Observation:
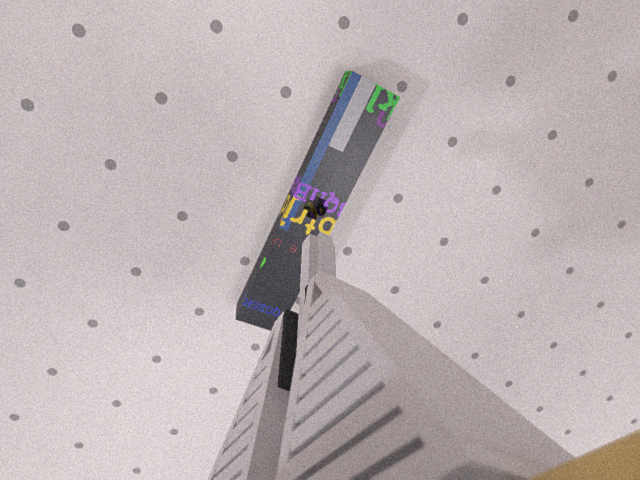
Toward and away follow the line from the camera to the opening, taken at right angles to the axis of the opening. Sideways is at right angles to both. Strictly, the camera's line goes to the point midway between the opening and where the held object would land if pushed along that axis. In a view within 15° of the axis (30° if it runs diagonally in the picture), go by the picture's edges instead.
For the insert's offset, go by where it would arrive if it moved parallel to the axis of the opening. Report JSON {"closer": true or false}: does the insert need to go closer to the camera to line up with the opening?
{"closer": false}

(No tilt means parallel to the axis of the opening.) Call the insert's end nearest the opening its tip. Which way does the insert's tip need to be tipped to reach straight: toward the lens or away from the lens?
Away from the lens, by 12°.

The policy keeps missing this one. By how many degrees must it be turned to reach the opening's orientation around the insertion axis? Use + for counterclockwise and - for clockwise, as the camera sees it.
5°

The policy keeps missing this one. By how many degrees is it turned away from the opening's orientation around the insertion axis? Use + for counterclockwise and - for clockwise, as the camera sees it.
-5°

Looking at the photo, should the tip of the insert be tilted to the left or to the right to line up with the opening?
To the left.

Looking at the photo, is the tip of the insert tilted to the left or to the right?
To the right.

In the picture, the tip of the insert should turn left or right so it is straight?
left

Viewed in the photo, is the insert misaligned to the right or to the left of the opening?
Left
